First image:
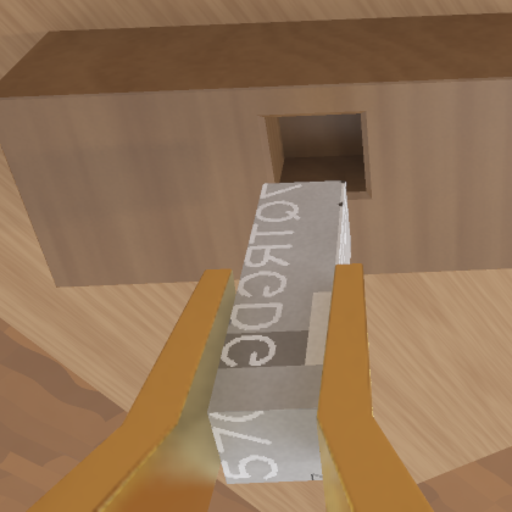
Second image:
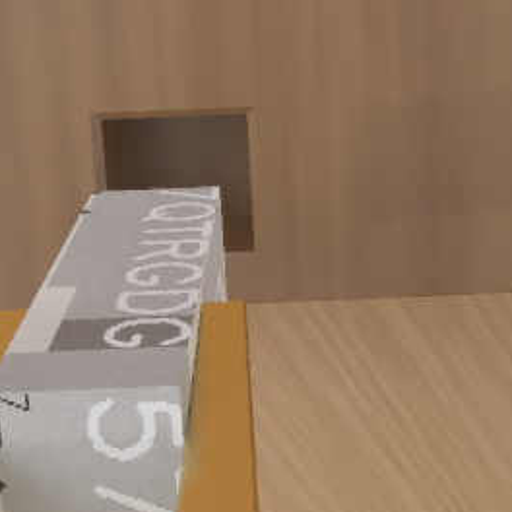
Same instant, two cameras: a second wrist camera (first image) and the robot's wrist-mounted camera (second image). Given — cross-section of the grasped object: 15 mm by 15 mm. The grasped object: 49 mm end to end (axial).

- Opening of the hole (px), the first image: (316, 158)
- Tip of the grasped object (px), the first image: (308, 214)
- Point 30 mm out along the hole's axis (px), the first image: (303, 251)
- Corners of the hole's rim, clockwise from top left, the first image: (263, 120), (360, 116), (366, 194), (276, 198)
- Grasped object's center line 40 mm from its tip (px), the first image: (283, 388)
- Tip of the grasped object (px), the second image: (160, 248)
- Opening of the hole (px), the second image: (178, 189)
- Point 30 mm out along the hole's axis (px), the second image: (151, 272)
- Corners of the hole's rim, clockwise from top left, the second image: (99, 121), (246, 115), (254, 254), (111, 260)
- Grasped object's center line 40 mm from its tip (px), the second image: (108, 416)
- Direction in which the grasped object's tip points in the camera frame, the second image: [-0.01, -0.25, 0.97]
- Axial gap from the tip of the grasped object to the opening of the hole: 20 mm
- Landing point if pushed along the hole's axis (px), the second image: (177, 195)
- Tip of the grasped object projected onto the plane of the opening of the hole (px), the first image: (316, 155)
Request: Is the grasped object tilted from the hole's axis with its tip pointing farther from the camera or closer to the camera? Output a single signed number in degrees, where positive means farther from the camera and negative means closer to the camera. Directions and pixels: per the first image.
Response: 0
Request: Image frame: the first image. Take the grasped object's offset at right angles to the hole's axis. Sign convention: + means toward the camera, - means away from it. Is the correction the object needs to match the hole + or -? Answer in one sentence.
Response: The correction is -.
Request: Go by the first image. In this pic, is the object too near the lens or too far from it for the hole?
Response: Too near
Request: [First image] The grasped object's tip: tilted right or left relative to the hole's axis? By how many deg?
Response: 0°
